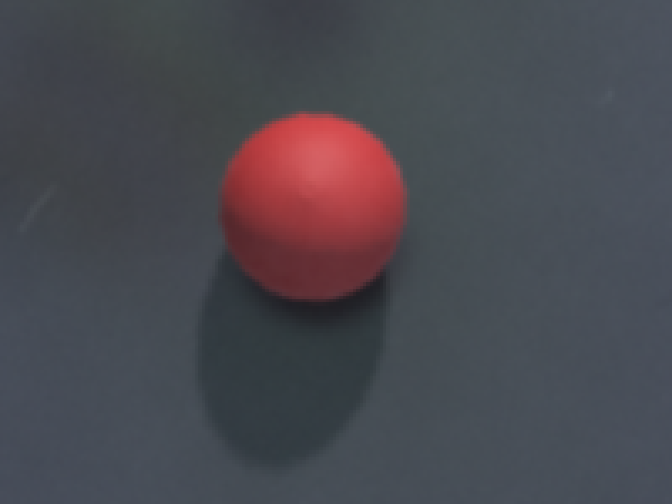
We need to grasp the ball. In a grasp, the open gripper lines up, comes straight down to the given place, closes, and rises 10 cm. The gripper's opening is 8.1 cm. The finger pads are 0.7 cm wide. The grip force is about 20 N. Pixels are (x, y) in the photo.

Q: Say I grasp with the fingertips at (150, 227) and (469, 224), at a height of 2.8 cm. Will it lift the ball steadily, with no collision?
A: Yes.
